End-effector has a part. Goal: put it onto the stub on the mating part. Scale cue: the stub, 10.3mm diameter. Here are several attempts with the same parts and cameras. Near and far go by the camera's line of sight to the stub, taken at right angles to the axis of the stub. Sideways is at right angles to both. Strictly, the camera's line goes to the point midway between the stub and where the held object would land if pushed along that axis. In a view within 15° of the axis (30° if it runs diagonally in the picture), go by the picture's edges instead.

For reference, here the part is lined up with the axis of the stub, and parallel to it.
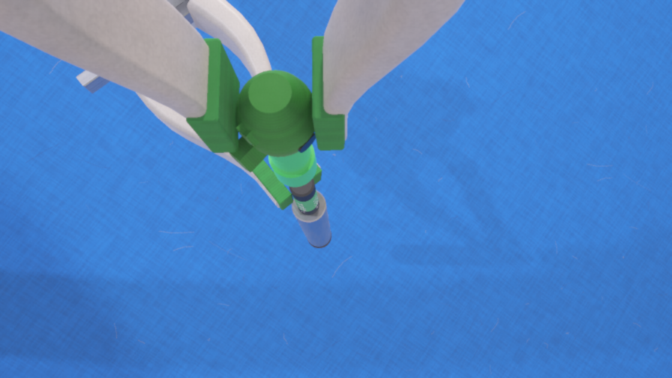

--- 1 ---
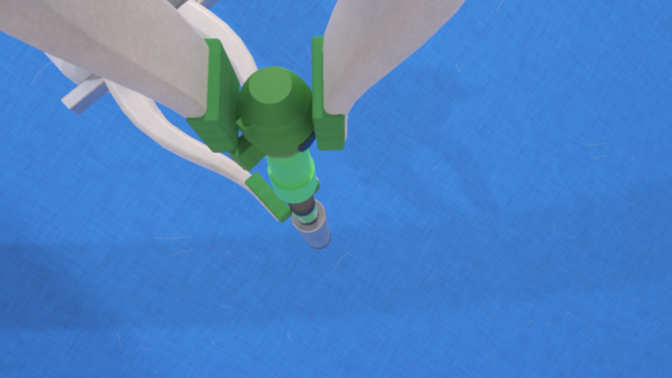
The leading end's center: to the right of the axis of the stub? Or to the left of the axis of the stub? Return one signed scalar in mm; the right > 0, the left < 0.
0
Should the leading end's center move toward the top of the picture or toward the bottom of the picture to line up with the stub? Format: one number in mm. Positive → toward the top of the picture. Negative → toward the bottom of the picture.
-2
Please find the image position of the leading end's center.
(294, 183)
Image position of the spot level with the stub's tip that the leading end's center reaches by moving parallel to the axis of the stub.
(300, 195)
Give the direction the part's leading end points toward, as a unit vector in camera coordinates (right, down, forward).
[0.01, 0.34, 0.94]
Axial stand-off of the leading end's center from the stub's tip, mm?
Hard to tell when looking along the axis: about 10 to 31 mm. A side view would help.

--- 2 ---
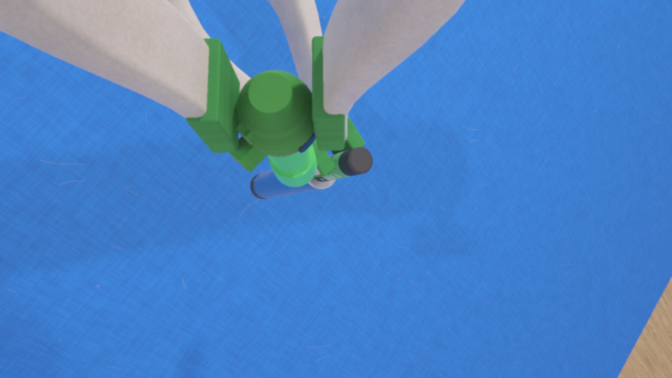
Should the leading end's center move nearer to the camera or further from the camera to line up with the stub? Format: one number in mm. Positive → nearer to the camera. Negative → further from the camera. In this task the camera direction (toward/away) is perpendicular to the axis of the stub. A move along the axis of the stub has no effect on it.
-27
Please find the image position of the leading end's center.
(295, 166)
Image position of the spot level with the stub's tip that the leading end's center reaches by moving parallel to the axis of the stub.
(291, 167)
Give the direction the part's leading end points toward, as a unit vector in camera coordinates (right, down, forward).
[0.01, 0.22, 0.98]
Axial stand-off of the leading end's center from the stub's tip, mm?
4 mm

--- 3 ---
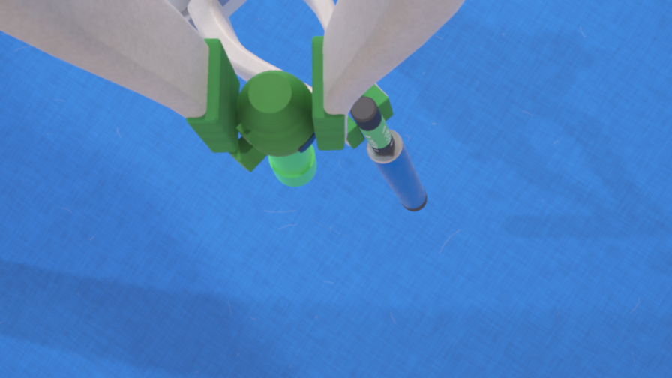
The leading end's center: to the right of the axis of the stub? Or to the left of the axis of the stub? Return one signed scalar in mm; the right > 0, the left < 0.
-21
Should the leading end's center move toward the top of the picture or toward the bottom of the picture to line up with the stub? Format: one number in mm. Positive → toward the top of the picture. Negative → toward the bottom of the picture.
+25
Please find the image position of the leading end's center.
(295, 166)
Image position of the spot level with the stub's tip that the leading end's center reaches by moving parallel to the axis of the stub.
(307, 176)
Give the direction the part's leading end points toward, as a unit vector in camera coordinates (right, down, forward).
[0.01, 0.22, 0.98]
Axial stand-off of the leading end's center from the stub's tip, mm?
13 mm

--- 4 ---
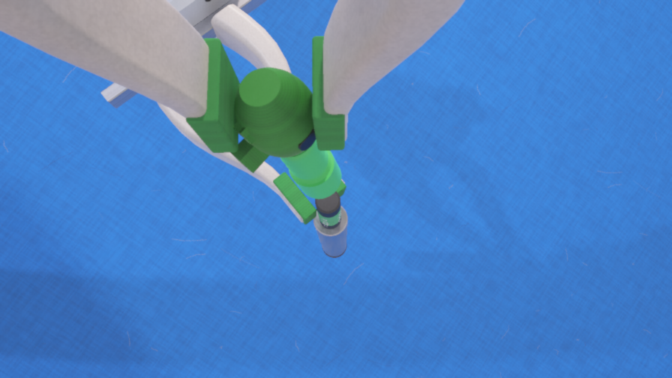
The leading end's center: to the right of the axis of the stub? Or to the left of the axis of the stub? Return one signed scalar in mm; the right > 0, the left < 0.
-2
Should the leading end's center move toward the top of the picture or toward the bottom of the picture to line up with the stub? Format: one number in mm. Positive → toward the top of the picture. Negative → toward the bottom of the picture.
-2
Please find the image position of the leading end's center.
(320, 178)
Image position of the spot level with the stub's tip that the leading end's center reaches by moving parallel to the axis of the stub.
(323, 196)
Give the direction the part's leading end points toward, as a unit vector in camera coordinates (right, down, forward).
[0.19, 0.31, 0.93]
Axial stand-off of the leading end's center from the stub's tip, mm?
Hard to tell when looking along the axis: about 15 to 36 mm. A side view would help.

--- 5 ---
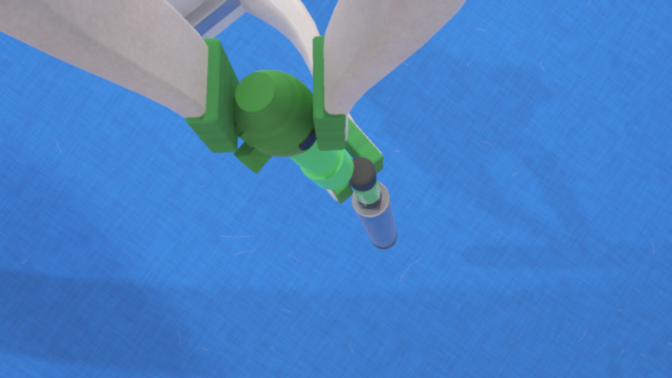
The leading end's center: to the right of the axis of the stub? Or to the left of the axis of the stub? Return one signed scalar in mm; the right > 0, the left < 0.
-8
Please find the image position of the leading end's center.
(332, 168)
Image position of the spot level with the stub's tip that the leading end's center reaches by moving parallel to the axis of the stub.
(334, 172)
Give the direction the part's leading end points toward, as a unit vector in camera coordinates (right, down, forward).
[0.27, 0.24, 0.93]
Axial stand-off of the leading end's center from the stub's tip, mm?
4 mm

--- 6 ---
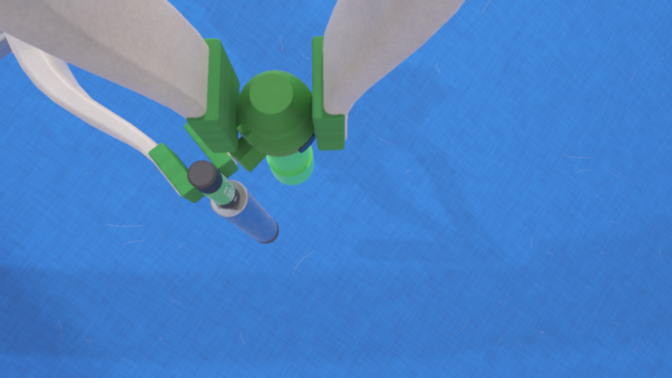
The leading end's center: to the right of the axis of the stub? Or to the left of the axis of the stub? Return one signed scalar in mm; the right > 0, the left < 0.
+32
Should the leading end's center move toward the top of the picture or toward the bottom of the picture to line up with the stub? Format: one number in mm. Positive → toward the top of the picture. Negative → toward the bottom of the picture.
-3
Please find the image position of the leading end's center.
(292, 164)
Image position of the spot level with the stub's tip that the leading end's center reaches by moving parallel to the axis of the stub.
(292, 165)
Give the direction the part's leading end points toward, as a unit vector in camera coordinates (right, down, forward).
[-0.01, 0.21, 0.98]
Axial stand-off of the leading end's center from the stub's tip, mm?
1 mm

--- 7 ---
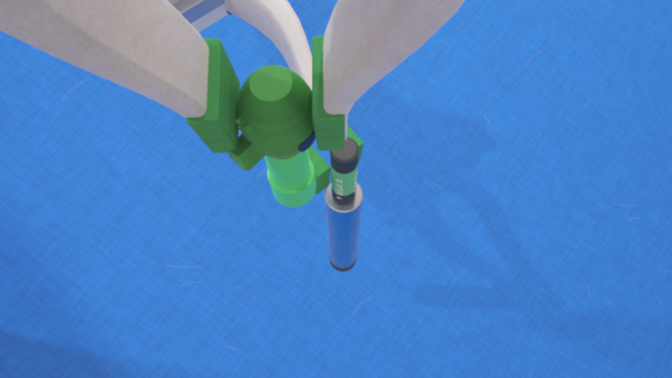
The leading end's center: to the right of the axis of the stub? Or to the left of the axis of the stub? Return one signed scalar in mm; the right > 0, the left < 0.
-19
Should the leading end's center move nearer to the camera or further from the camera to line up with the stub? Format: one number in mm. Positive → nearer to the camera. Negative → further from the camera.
-13
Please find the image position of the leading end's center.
(294, 187)
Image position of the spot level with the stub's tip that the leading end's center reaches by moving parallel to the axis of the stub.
(294, 187)
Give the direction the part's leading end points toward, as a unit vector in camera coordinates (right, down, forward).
[0.00, 0.38, 0.93]
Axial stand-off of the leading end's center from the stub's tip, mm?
0 mm
